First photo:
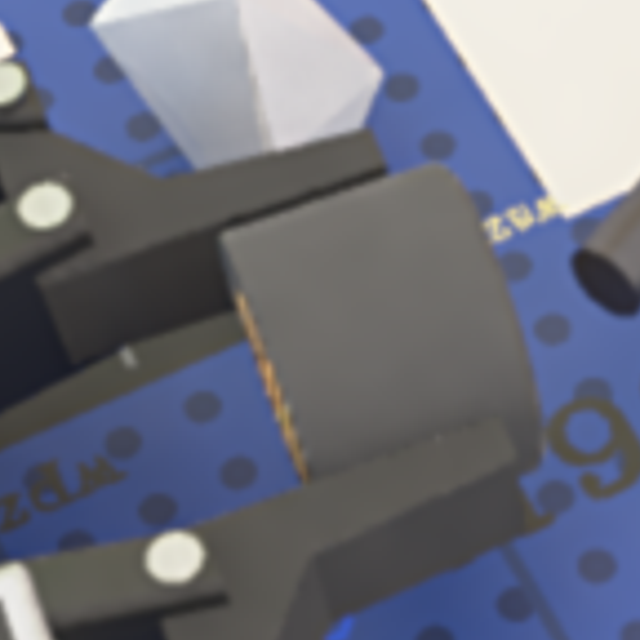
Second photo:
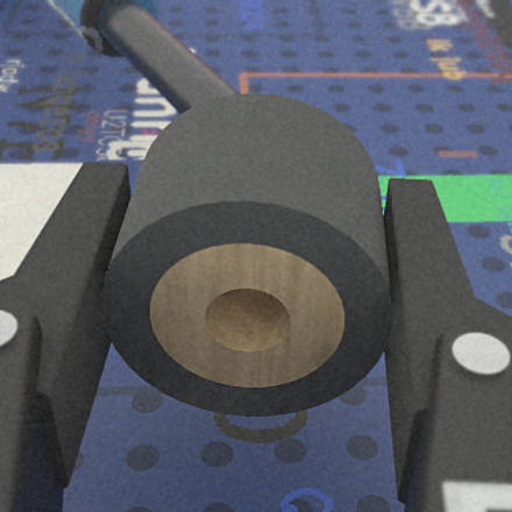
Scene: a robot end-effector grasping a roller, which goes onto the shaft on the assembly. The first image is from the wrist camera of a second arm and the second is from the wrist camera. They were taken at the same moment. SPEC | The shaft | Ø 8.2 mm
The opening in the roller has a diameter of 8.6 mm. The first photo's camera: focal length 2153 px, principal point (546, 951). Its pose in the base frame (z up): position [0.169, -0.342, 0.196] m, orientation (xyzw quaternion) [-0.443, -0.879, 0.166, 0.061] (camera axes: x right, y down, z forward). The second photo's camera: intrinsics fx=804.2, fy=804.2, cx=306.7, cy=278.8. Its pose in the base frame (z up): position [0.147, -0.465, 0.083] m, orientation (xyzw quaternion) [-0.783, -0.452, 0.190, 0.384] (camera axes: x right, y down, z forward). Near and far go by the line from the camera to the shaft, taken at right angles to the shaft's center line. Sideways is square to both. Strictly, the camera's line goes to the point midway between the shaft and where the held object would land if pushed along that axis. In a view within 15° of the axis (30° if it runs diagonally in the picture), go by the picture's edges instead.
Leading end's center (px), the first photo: (493, 317)
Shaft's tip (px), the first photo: (605, 284)
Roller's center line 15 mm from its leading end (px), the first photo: (341, 370)
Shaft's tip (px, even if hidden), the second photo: (265, 157)
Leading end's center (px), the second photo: (260, 200)
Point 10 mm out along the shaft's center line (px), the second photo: (304, 195)
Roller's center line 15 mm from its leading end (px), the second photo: (251, 279)
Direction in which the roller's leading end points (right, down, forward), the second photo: [0.01, -0.64, 0.77]
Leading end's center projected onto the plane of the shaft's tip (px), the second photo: (224, 163)
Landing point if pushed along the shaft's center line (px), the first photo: (554, 248)
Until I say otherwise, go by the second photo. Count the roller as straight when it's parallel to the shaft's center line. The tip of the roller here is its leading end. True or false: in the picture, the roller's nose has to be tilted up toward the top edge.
False
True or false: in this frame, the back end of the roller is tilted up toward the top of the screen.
False
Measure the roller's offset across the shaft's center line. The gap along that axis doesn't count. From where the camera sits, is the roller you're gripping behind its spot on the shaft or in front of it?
In front
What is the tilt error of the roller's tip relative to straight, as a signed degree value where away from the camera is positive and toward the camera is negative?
+21°
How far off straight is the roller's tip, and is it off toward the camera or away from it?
21°, away from the camera
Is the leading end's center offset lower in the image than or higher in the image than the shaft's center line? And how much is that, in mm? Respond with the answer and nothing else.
Lower, 4 mm
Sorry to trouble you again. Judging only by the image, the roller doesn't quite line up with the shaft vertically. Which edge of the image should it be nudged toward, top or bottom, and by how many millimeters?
Top, 4 mm
